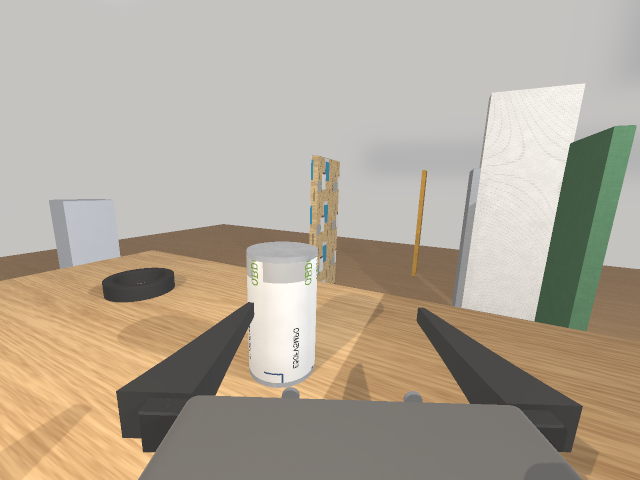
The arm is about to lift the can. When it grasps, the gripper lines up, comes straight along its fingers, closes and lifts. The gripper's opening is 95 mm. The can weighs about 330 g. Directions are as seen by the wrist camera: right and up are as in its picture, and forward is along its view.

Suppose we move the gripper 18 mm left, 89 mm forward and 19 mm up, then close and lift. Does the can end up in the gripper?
No.
